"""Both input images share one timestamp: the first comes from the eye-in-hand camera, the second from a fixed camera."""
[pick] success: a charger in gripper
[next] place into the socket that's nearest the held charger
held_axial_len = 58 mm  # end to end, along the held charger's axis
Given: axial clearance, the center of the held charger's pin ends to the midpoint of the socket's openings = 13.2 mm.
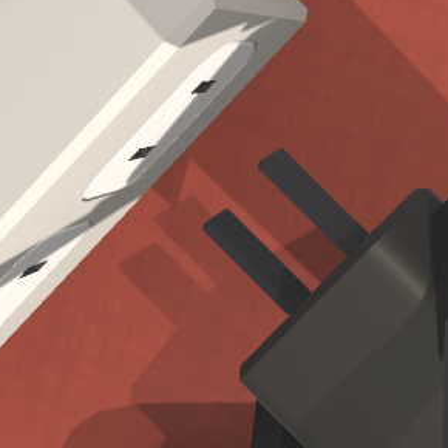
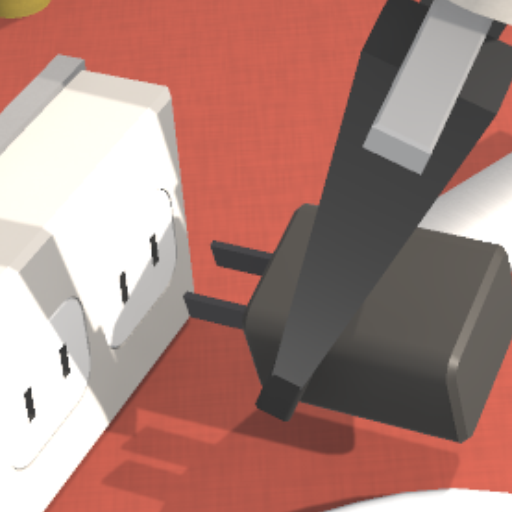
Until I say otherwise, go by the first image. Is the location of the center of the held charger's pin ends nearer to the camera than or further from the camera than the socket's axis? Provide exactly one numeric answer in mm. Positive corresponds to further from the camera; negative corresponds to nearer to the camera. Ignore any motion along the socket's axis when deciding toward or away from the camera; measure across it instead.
-1.0
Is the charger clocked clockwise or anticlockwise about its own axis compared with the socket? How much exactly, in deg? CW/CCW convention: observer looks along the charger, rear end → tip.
15.3° anticlockwise
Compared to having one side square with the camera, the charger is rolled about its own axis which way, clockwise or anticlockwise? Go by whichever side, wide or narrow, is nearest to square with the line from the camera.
anticlockwise
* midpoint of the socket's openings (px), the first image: (172, 120)
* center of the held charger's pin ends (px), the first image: (240, 187)
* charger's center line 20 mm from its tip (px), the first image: (345, 291)
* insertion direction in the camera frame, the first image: [-0.71, -0.70, 0.06]
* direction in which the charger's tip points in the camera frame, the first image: [-0.71, -0.70, 0.06]
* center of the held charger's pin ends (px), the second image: (200, 278)
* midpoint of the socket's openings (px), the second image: (139, 268)
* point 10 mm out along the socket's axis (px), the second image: (184, 279)
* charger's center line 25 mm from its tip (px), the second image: (319, 306)
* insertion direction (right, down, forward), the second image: [-0.90, -0.18, 0.40]
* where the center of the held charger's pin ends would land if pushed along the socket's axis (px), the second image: (139, 263)
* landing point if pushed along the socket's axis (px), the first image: (172, 118)
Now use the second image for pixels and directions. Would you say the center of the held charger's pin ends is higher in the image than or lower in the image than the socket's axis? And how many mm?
0.9 mm higher
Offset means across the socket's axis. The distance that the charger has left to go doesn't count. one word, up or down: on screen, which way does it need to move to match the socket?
down
